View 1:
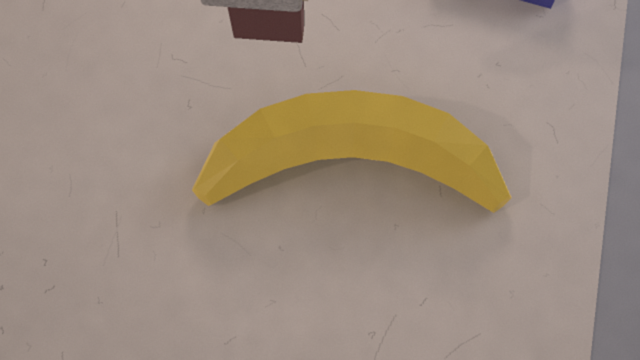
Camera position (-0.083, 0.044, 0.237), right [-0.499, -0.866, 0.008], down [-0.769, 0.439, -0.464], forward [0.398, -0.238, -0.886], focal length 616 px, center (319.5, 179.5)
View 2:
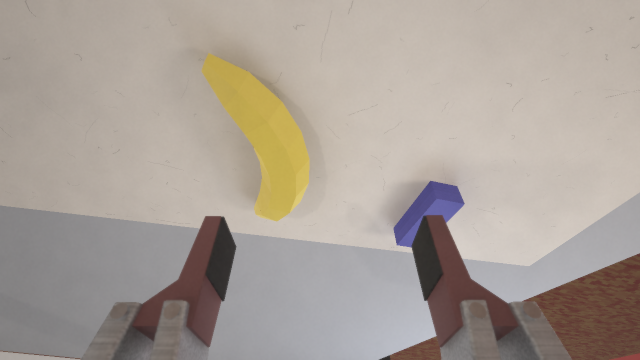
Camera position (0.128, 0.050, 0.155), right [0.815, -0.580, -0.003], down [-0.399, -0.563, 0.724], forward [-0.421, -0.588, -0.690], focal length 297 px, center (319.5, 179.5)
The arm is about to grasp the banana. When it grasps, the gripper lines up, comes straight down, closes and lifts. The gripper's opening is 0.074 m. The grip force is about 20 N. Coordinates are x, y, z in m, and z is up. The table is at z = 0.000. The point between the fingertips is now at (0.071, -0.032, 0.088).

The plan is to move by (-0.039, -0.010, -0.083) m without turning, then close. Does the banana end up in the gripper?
Yes.

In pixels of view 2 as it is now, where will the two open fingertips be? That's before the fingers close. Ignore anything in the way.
(228, 153) and (339, 152)

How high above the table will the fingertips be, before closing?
0.005 m

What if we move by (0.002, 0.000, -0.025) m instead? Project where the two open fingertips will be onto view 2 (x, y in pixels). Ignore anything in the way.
(245, 184) and (409, 183)

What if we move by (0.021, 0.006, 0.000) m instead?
(258, 205) and (466, 204)

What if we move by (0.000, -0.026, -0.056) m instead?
(285, 170) and (412, 170)

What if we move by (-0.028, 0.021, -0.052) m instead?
(183, 146) and (326, 145)
